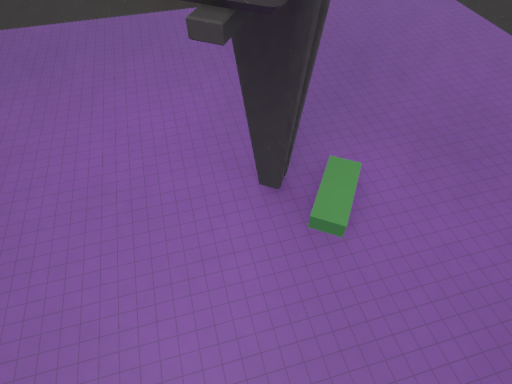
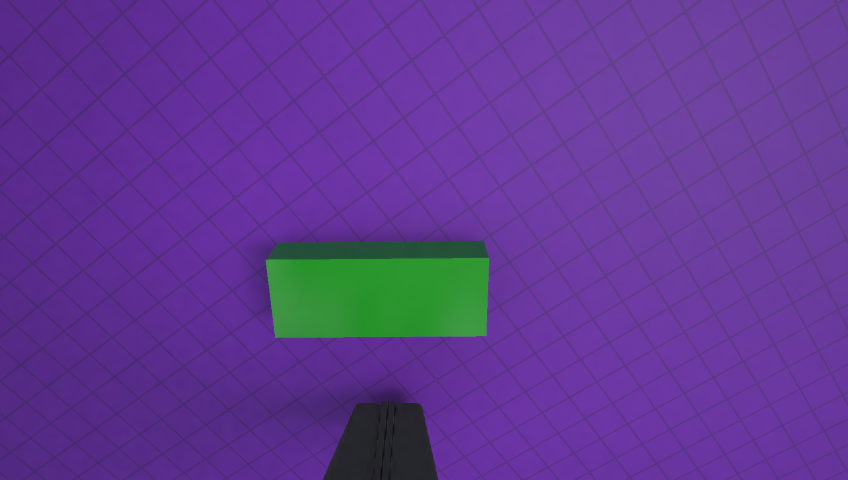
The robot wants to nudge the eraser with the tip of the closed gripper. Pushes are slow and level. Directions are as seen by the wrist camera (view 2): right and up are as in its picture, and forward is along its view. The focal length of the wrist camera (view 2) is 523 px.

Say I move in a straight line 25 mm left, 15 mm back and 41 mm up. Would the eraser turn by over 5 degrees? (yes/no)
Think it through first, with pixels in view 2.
The push goes from [389, 419] to [285, 279].
In view 2, it goes mostly up.
The center of mass is at [380, 288].
The push's line passes left of the center of mass.
Pushing up, left of the center of mass, turns it clockwise.
Answer: yes
